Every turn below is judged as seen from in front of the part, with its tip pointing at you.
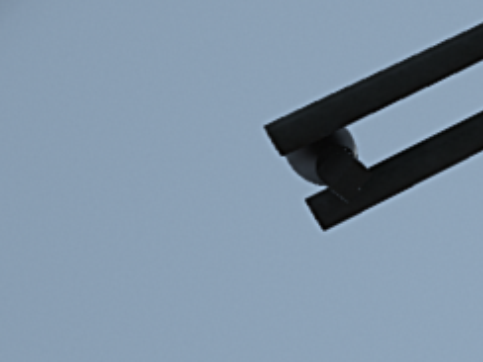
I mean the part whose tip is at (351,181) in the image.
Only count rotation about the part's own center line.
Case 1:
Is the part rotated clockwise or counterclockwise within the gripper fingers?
Counterclockwise

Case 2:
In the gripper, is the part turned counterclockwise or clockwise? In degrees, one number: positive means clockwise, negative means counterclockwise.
-24.1
